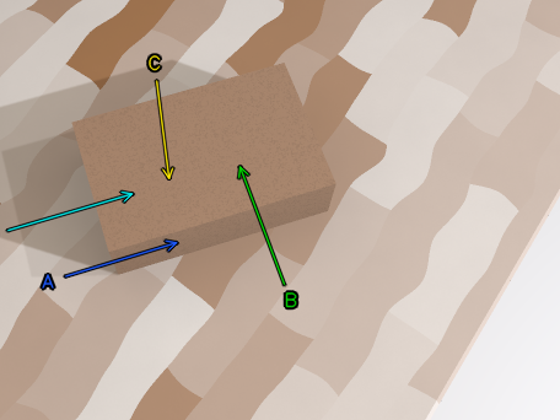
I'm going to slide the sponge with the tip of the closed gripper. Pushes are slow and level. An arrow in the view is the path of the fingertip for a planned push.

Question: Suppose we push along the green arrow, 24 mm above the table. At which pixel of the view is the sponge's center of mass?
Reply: (202, 167)

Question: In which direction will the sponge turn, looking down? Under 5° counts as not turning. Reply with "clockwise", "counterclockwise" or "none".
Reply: counterclockwise
